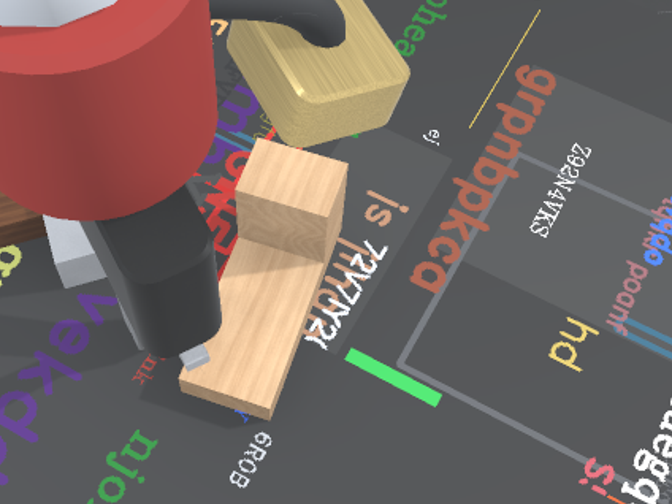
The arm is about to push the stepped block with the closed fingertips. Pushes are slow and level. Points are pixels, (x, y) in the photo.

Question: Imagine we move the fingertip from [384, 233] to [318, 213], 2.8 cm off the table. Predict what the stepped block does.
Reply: It slides, and turns counterclockwise by about 20° (seen from above).
